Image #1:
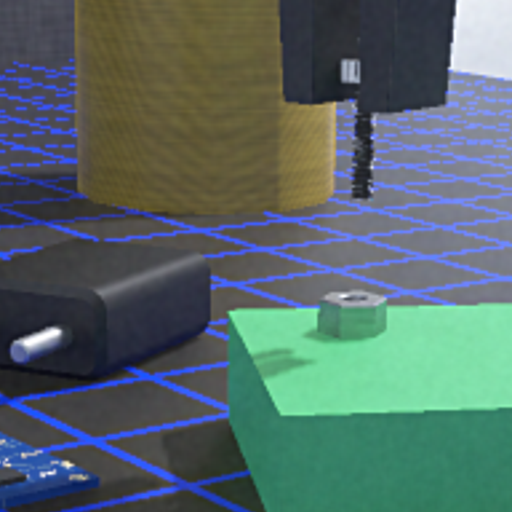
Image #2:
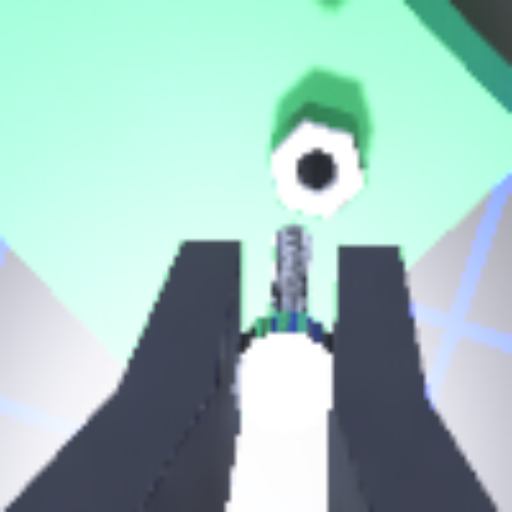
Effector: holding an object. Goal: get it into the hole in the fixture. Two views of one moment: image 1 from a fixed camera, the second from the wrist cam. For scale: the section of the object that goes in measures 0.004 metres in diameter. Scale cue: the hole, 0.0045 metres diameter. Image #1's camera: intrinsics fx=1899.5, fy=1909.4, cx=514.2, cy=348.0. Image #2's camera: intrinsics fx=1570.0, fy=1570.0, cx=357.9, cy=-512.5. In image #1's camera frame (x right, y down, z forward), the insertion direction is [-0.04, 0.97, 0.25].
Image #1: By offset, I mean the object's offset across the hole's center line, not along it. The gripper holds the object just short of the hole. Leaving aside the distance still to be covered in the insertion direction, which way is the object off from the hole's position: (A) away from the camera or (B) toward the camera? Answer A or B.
B
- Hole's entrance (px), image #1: (352, 297)
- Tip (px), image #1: (361, 199)
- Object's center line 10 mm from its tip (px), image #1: (363, 139)
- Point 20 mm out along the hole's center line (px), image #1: (354, 182)
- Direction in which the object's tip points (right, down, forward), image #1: [-0.05, 0.98, 0.17]
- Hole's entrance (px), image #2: (316, 171)
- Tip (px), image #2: (293, 240)
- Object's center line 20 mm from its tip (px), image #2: (286, 361)
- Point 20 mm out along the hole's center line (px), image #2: (307, 256)
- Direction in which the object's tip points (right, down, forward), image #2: [-0.01, -0.08, 1.00]
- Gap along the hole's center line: 17.3 mm
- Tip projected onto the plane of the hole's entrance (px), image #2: (302, 168)
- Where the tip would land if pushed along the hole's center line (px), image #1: (359, 299)

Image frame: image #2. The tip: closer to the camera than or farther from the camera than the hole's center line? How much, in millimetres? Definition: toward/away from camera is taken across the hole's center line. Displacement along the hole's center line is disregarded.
Closer, 0.2 mm
